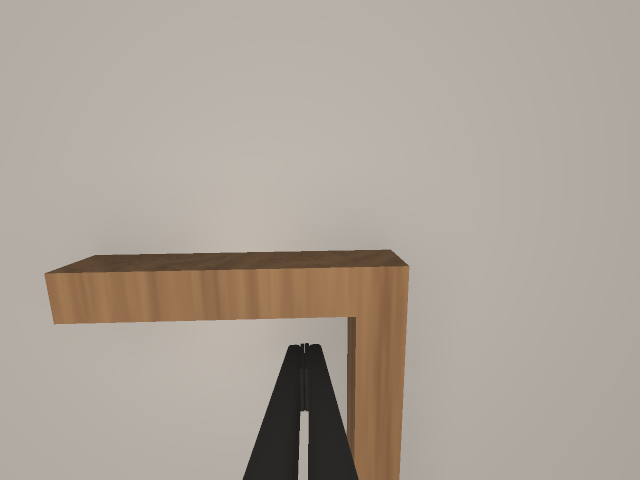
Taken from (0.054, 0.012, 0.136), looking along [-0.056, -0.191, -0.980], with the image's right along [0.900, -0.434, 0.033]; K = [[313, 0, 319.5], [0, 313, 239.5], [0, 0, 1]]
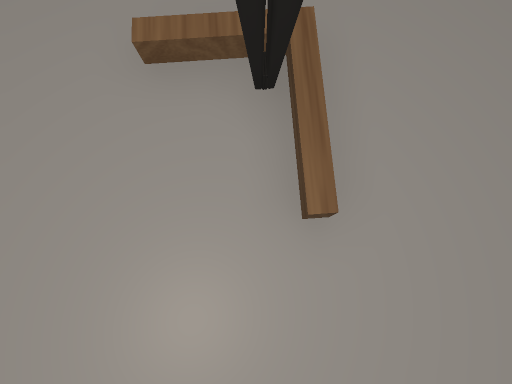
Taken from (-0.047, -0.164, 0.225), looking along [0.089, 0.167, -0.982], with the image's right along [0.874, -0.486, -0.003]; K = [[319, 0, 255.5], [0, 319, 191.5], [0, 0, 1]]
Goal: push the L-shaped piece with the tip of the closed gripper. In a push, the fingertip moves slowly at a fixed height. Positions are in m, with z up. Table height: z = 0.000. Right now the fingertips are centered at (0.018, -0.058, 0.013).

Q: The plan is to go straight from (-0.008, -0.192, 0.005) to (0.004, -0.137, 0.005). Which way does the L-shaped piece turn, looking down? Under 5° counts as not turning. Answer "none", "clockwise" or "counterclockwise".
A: none
